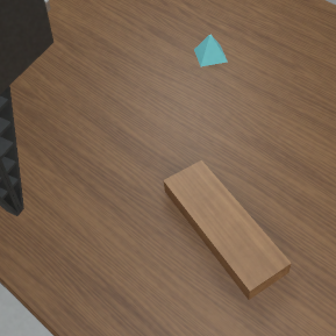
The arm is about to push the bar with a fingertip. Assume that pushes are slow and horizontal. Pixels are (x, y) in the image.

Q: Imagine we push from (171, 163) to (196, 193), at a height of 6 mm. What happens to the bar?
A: It slides along with almost no turn.
